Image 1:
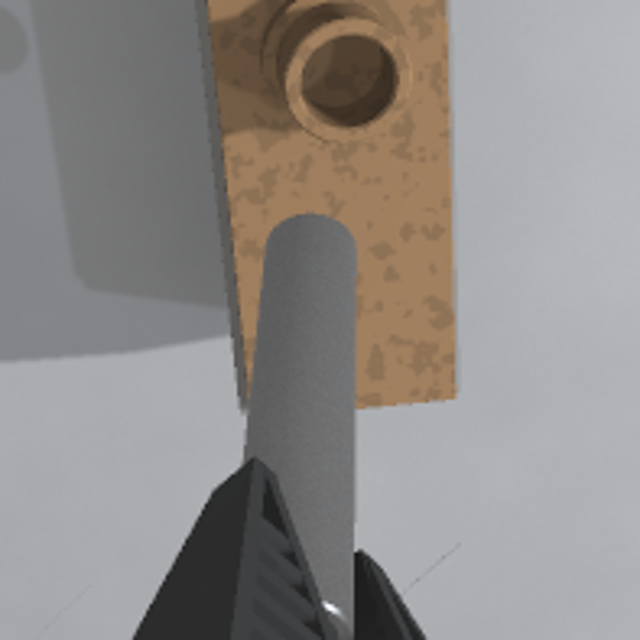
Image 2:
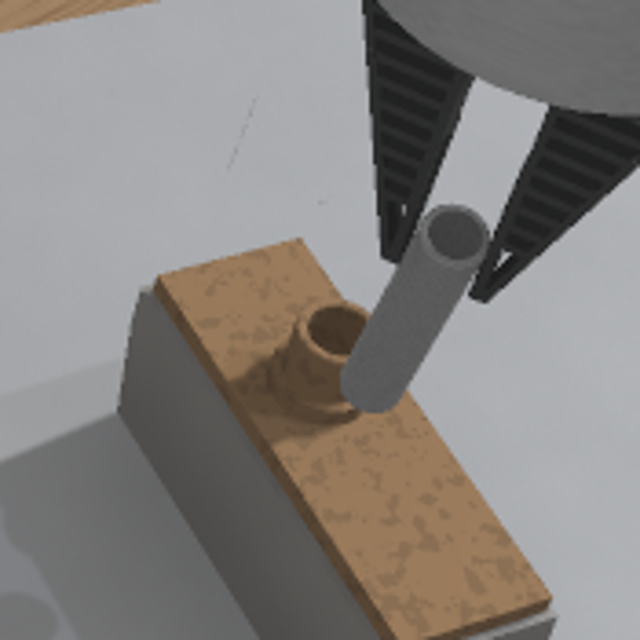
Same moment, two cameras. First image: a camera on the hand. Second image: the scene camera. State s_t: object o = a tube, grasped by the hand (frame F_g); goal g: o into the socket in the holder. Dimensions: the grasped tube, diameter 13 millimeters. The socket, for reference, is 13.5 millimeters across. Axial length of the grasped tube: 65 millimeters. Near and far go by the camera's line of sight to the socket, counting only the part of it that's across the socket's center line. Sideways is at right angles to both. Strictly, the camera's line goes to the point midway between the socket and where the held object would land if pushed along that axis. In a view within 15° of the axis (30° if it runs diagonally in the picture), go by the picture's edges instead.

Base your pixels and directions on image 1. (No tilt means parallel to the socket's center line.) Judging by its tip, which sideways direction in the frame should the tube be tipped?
Left
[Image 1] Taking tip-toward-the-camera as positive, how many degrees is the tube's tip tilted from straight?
10.4 degrees
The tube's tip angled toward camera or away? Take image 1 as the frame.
toward
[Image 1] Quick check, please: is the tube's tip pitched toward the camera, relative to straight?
Yes
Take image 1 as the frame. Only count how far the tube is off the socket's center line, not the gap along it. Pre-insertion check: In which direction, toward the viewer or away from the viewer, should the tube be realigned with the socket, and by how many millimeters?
Toward the viewer, 17.8 mm
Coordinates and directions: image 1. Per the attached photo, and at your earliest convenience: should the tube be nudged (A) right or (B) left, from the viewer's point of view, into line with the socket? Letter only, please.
A
